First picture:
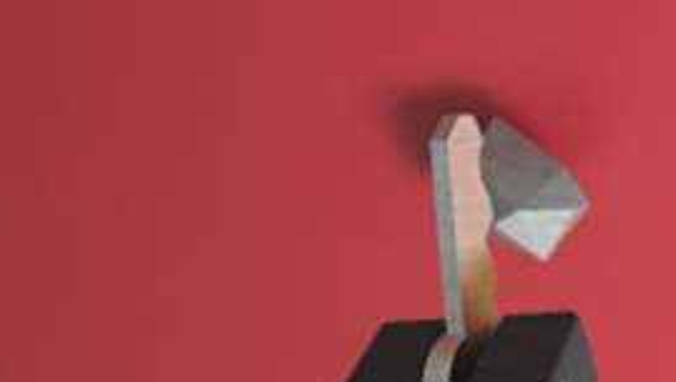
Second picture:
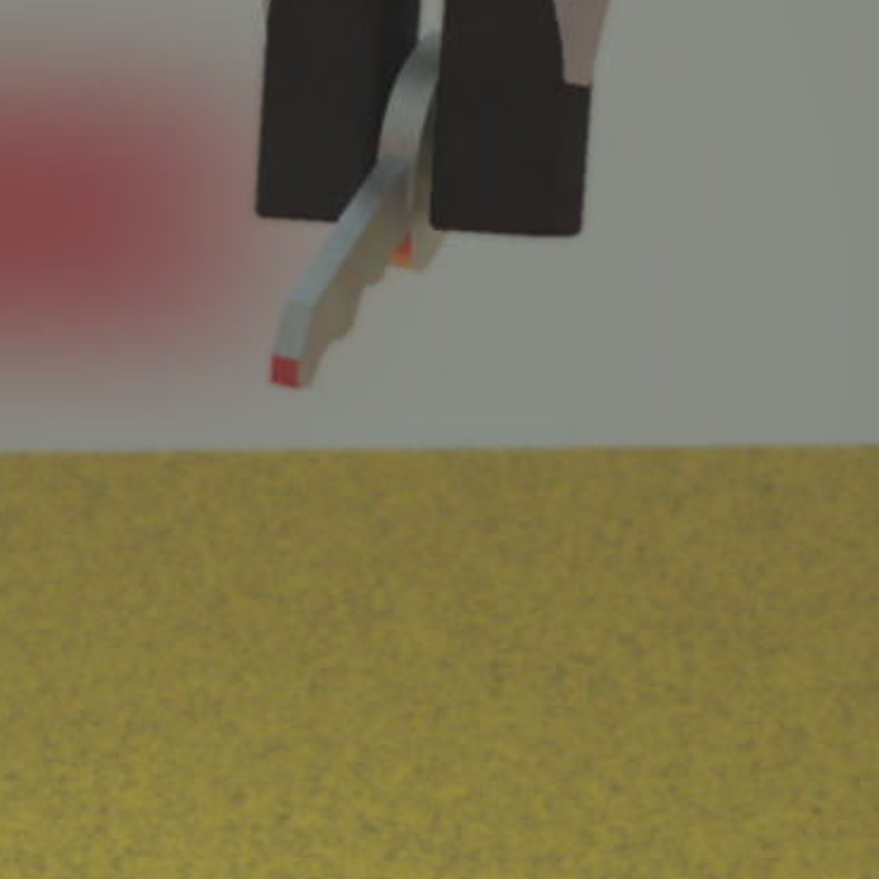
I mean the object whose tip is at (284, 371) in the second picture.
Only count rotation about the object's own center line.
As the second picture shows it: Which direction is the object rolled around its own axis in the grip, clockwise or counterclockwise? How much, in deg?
9 degrees clockwise
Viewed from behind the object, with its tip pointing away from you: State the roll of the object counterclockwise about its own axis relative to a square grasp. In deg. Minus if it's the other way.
9
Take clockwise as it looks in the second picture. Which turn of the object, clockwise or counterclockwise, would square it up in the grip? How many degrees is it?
9 degrees counterclockwise
